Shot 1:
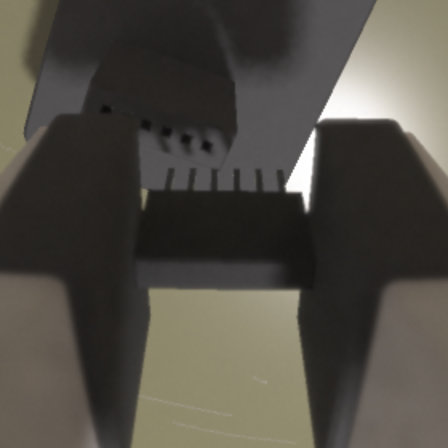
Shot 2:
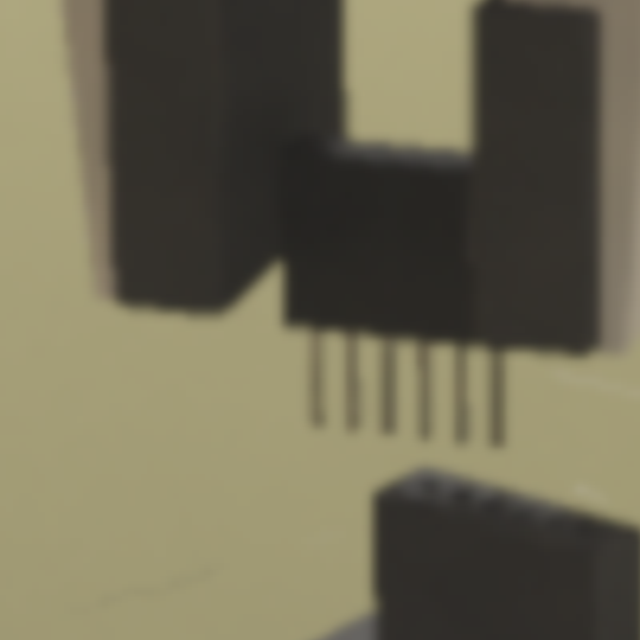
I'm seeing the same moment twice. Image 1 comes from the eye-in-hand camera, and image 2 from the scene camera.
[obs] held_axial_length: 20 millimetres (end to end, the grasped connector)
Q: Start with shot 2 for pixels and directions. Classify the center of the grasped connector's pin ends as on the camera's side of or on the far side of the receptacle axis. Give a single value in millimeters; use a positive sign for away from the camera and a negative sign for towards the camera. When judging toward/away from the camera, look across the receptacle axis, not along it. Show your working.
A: Shot 2: leading end at (407, 435), receptacle at (506, 506)
Shot 1: leading end at (225, 171), receptacle at (156, 128)
Let g be the gap along the axis, d the offset away from shot 2's camera, and s the offset to the right in shot 2
s ≈ -6.5 mm
In shot 2 it looks 4.7 mm out along the axis: 0.92 g + 0.38 d = 4.7
In shot 1 it looks 3.0 mm out along the axis: 0.43 g + 0.77 d + 0.48 s = 3.0
Solving: g = 2.4 mm, d = 6.6 mm
Answer: 6.6

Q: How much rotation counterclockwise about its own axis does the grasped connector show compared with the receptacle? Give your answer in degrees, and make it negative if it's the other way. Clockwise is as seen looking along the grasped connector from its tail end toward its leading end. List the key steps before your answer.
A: Across its leading end, its midline runs from (312, 424) to (503, 447)
Matched to the receptacle, that would run from (330, 412) to (486, 459)
So it's rolled about 21° counterclockwise
Answer: 21

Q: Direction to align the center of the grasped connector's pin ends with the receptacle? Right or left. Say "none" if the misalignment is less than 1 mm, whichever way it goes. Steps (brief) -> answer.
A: Leading end at (407, 435), receptacle at (506, 506)
Gap along the axis ≈ 2.4 mm
Pushed straight in, it lands at (408, 469)
Its miss has a component of 97.9 px left
Scale that way ≈ 15.12 px/mm
Offset = 97.9 / 15.12 = 6.5 mm
Answer: Right
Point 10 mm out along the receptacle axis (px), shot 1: (147, 168)
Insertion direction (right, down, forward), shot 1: [-0.03, -0.45, 0.89]
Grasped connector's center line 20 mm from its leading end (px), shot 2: (404, 151)
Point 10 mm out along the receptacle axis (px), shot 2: (504, 362)
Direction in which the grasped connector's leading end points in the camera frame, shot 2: [0.01, 0.96, 0.27]
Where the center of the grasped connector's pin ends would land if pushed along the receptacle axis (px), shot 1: (225, 161)
